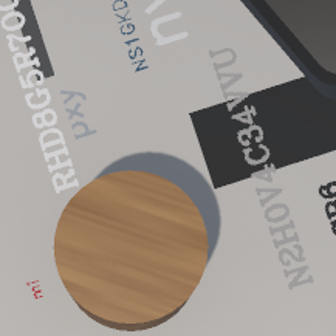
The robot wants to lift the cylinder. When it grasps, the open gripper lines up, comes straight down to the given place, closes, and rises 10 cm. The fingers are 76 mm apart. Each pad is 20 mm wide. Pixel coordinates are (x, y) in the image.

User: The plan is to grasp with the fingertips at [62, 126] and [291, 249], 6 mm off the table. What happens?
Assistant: A finger catches its edge, and pushes it aside.
